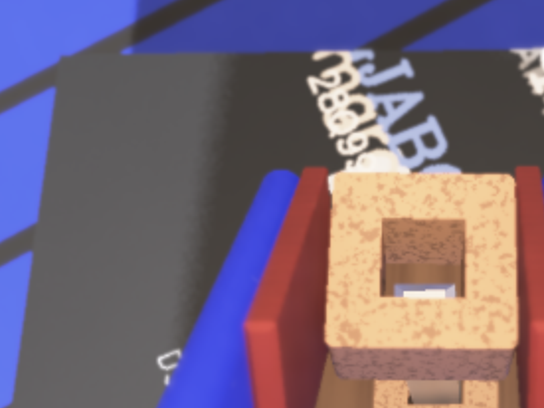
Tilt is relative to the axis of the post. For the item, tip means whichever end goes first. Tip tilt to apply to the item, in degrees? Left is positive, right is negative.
-3°
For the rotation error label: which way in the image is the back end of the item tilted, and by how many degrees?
Right, 3°
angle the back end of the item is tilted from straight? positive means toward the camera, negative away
-2°
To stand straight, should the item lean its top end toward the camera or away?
toward
